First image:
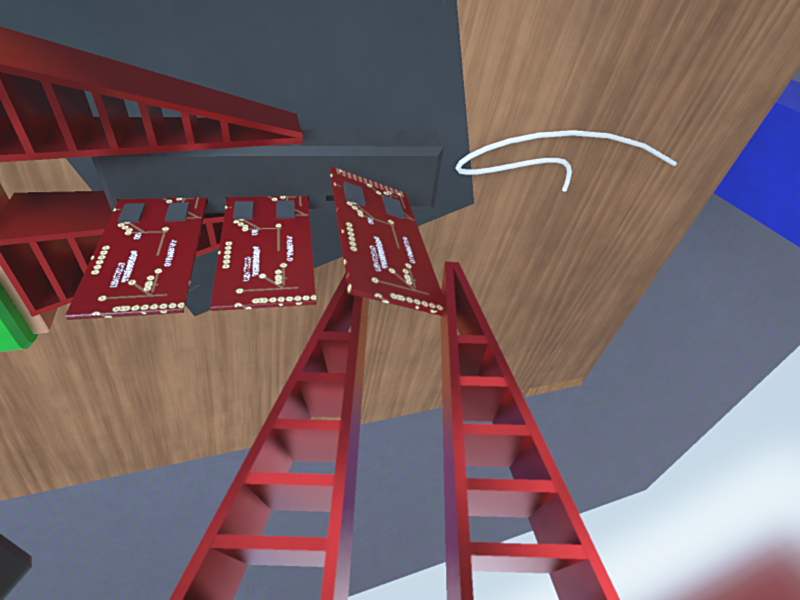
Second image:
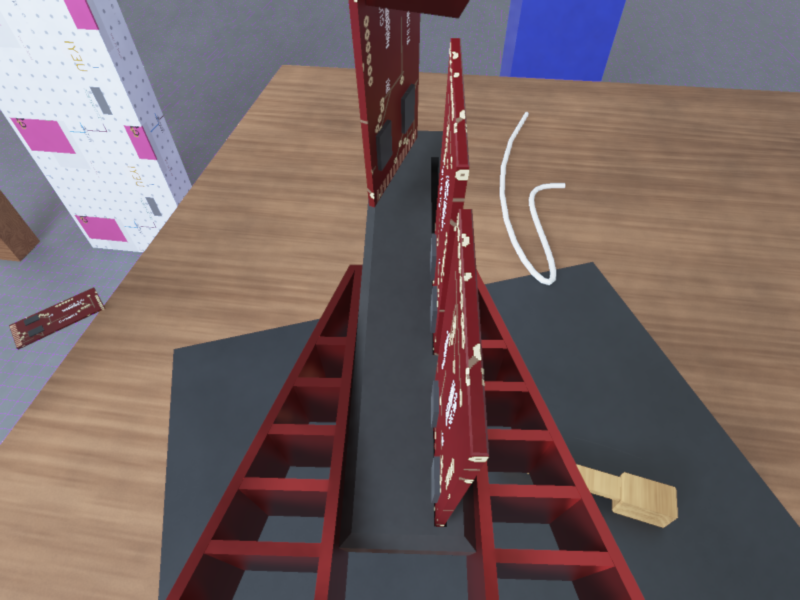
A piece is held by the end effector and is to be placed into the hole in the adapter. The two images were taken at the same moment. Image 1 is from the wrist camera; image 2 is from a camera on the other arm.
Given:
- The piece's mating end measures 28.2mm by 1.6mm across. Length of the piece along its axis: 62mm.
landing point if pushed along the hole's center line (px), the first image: [365, 169]
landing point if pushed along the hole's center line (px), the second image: [395, 193]
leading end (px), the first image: [368, 181]
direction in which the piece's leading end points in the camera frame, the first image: [-0.18, -0.68, 0.71]
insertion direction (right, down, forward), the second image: [0.01, 0.52, 0.86]

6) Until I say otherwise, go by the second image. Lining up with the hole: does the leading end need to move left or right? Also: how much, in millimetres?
right, 11.3 mm

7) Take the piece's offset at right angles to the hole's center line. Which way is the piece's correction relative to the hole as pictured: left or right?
Right
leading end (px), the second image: [394, 170]
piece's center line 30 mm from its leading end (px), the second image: [391, 63]
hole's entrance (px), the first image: [364, 197]

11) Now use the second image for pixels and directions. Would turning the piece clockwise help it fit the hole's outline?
No.
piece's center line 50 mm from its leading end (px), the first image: [393, 273]

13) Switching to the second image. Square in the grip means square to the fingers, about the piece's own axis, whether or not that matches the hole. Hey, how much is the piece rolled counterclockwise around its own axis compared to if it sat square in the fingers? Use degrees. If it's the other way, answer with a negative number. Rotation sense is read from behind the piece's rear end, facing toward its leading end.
-26.3
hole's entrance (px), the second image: [435, 193]
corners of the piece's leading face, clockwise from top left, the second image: [412, 136], [417, 137], [374, 208], [369, 206]
